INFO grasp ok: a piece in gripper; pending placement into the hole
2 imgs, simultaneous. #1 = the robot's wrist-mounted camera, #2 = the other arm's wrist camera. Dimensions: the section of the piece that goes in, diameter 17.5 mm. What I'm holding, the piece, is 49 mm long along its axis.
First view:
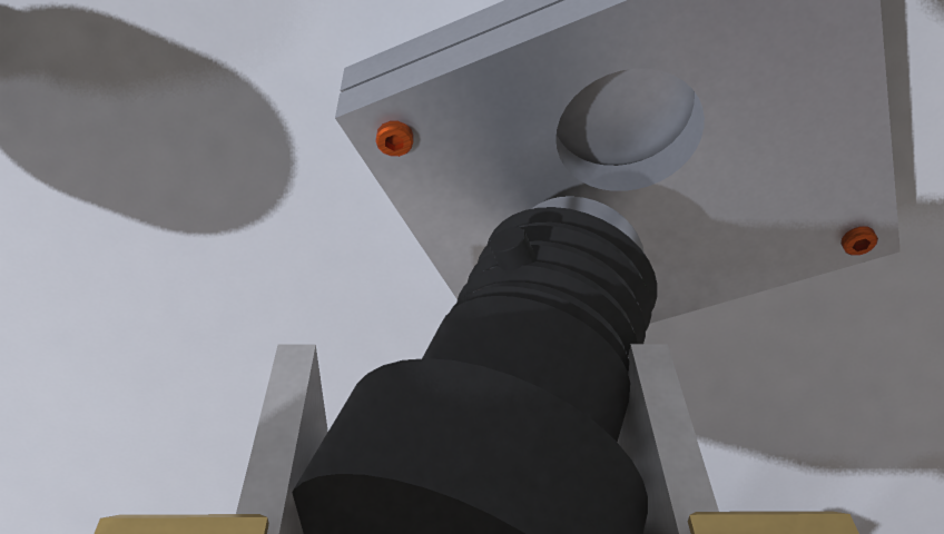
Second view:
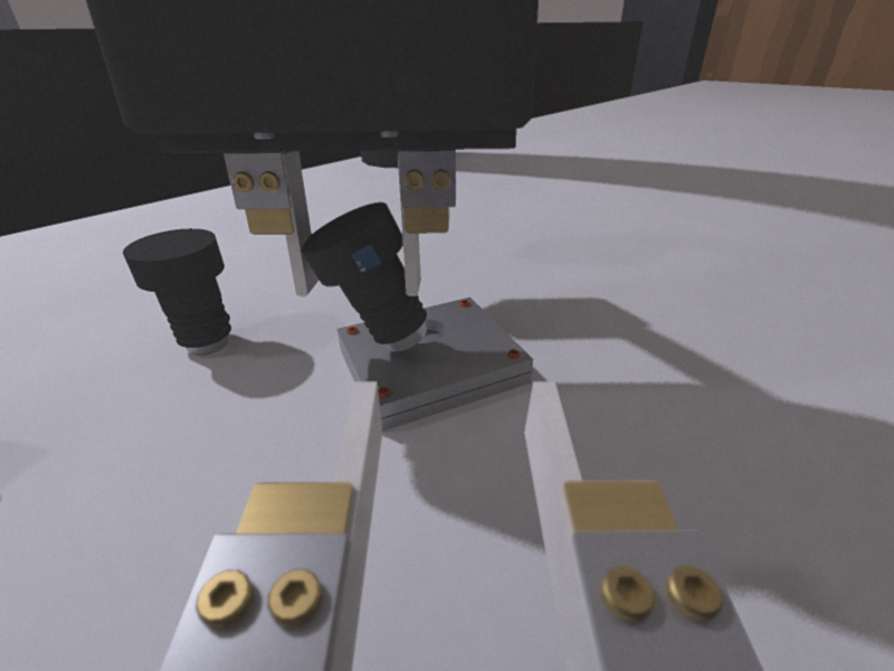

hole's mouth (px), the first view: [629, 133]
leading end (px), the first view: [581, 246]
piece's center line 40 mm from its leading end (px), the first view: [476, 501]
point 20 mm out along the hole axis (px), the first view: [658, 240]
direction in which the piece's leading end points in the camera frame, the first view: [0.36, -0.66, 0.66]
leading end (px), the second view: [407, 337]
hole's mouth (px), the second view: [423, 330]
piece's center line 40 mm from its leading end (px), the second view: [356, 248]
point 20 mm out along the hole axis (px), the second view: [421, 288]
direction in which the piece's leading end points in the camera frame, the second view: [0.39, 0.76, 0.52]
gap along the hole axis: 6.0 mm
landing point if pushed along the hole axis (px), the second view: [408, 349]
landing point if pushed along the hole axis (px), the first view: [576, 216]

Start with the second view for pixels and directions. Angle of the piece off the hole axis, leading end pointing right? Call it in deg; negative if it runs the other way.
22

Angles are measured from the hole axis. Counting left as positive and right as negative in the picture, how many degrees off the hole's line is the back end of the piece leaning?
22°

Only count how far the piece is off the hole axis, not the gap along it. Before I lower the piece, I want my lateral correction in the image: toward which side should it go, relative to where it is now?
The right.

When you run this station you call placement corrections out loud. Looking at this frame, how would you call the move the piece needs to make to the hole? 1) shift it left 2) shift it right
2

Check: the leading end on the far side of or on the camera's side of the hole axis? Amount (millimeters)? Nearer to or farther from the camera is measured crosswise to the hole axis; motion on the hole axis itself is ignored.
camera's side, 13.3 mm

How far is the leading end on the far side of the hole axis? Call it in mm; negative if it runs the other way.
-13.3
